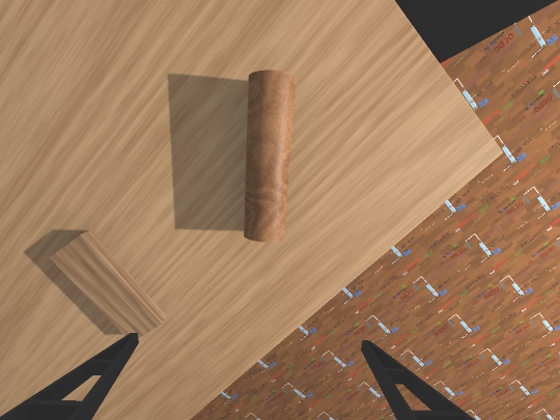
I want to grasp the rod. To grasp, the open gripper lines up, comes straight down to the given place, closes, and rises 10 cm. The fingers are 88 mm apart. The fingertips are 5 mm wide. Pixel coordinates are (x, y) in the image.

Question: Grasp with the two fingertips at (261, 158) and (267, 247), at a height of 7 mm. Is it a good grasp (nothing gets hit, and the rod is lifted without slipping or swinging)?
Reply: No.
